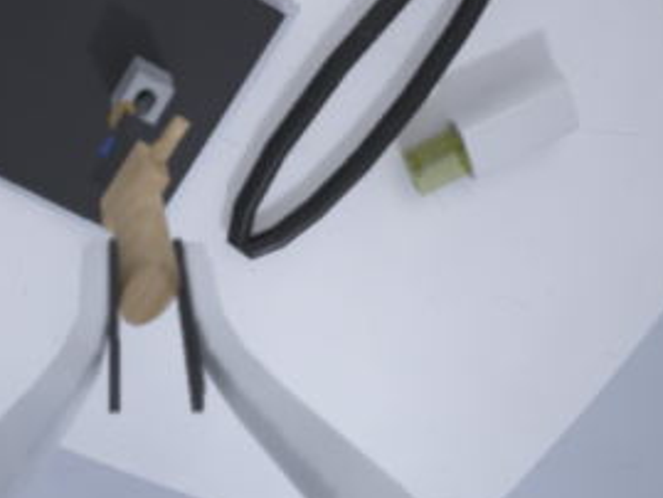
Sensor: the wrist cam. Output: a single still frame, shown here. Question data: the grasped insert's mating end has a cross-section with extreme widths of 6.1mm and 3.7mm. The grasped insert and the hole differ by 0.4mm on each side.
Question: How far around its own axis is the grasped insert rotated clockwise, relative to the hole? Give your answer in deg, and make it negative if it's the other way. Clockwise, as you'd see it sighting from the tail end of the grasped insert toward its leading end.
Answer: 1
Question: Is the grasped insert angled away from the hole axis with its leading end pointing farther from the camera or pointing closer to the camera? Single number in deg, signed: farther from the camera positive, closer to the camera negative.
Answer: -1
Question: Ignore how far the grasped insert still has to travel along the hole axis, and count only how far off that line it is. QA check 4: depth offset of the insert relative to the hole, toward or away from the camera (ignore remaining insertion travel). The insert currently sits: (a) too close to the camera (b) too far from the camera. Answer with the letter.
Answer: a
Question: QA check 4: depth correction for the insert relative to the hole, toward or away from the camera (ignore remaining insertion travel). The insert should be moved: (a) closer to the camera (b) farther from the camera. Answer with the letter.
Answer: b
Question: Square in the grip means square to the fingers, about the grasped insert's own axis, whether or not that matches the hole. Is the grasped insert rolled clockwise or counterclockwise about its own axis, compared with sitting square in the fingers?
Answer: Clockwise
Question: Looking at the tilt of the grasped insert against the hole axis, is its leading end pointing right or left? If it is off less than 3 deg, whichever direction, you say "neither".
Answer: neither
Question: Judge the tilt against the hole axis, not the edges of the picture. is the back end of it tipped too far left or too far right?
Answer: right
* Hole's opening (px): x=143, y=103
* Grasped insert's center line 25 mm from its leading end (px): x=129, y=163
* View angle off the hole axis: 18 deg
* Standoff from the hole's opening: 18 mm
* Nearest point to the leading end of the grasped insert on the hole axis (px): x=147, y=131
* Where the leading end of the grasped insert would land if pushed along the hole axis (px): x=120, y=86
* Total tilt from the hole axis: 2 deg
